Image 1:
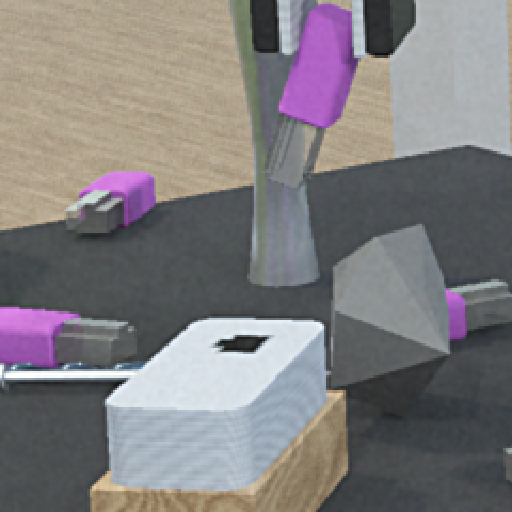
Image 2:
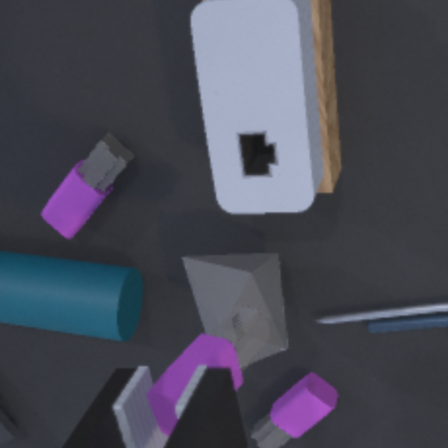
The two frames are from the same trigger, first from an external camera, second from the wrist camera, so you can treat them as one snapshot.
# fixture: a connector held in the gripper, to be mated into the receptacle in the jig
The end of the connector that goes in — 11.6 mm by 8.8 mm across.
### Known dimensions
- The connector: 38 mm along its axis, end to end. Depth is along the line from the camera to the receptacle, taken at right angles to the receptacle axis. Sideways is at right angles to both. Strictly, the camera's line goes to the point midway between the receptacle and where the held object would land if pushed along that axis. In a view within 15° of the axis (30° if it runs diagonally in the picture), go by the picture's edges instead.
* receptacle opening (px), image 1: (244, 343)
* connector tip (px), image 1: (289, 179)
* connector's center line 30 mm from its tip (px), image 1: (330, 50)
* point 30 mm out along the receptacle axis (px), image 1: (237, 201)
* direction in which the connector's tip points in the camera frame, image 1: [-0.34, 0.91, 0.24]
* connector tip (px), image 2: (252, 324)
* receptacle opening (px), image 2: (254, 154)
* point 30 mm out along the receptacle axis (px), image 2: (223, 205)
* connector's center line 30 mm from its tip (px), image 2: (188, 395)
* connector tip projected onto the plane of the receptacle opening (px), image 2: (273, 273)
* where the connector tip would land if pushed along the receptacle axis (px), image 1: (294, 294)

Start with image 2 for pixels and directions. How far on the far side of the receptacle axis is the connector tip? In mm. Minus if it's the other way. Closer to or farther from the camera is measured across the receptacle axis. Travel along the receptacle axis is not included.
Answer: 32

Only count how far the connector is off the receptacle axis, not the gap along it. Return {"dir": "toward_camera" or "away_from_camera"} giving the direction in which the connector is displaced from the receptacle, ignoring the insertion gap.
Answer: {"dir": "away_from_camera"}

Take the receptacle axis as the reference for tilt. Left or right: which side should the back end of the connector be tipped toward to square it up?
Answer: Right

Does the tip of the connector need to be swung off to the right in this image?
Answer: No.

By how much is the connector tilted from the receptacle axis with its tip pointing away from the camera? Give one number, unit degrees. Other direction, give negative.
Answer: -11.5

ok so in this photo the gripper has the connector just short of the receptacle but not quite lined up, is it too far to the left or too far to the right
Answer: too far to the right

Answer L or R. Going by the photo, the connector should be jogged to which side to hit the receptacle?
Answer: L
